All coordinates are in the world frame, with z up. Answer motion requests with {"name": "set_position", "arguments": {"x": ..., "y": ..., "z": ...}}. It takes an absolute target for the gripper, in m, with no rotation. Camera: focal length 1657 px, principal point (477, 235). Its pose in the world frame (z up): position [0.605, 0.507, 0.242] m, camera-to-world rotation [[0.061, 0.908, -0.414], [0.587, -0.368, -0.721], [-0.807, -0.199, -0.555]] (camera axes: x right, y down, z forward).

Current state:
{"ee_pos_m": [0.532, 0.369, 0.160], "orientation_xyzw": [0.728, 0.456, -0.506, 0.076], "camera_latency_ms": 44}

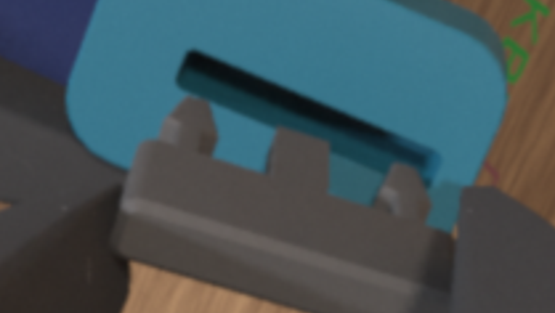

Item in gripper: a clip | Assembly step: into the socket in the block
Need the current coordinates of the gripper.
[0.532, 0.369, 0.160]
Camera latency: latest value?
44 ms
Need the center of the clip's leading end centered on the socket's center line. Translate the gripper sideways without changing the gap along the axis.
{"name": "set_position", "arguments": {"x": 0.531, "y": 0.371, "z": 0.160}}
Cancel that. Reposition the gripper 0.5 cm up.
{"name": "set_position", "arguments": {"x": 0.532, "y": 0.369, "z": 0.165}}
